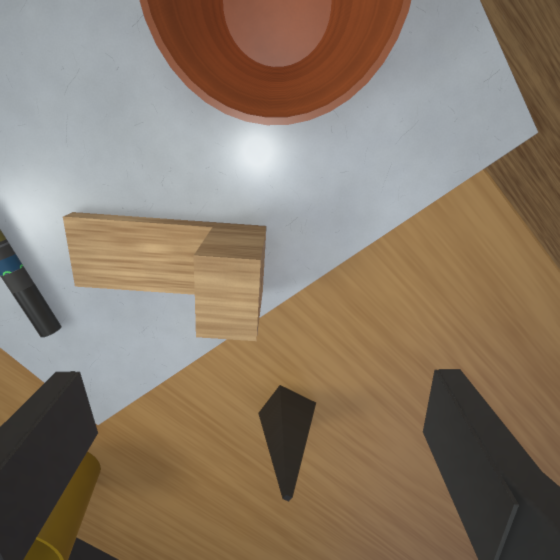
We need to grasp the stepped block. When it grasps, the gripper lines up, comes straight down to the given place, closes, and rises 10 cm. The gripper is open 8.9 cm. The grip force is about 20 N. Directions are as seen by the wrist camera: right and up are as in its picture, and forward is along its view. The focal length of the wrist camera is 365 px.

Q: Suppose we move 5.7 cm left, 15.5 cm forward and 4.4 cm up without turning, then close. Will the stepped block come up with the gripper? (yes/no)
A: no
